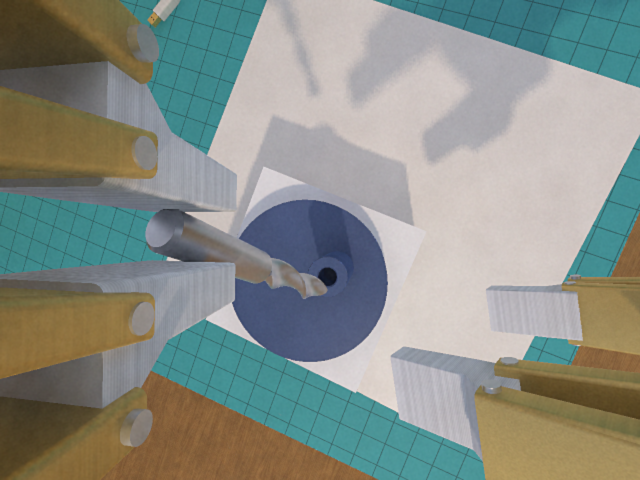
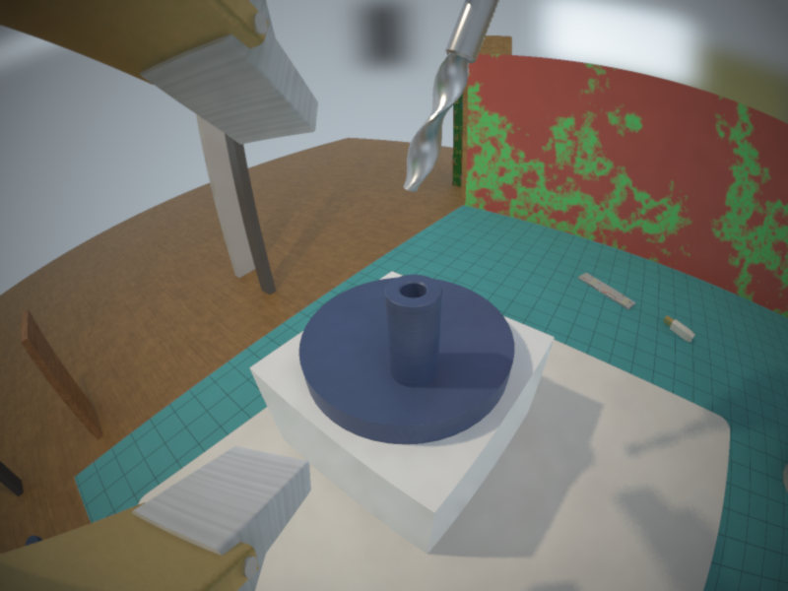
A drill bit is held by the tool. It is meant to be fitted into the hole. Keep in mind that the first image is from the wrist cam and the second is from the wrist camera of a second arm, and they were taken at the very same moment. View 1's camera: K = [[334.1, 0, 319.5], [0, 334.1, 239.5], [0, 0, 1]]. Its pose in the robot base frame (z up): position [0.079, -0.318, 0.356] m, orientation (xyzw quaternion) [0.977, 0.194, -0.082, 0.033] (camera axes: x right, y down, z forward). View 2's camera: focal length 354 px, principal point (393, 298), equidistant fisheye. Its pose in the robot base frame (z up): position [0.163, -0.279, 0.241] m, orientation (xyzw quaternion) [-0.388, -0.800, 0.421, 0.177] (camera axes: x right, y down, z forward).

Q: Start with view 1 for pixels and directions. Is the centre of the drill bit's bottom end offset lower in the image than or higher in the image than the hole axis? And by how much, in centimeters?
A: 0.01 cm higher
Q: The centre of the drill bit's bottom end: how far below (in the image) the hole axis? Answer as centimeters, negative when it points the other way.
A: -0.01
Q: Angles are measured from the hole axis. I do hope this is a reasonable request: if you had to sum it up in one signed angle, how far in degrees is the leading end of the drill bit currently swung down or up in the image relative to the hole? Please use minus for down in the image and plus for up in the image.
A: -18°
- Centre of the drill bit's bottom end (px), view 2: (410, 188)
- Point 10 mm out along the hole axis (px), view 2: (413, 269)
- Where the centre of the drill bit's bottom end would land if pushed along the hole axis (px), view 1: (330, 276)
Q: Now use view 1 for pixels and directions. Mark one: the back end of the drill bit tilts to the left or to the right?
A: left
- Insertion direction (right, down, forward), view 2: [0.04, 0.81, 0.58]
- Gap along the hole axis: 4.60 cm
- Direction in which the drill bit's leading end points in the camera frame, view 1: [0.37, 0.29, 0.88]
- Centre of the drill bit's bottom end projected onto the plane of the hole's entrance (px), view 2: (412, 291)
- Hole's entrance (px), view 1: (327, 277)
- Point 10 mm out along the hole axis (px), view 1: (324, 279)
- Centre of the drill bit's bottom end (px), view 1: (316, 290)
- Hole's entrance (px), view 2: (413, 289)
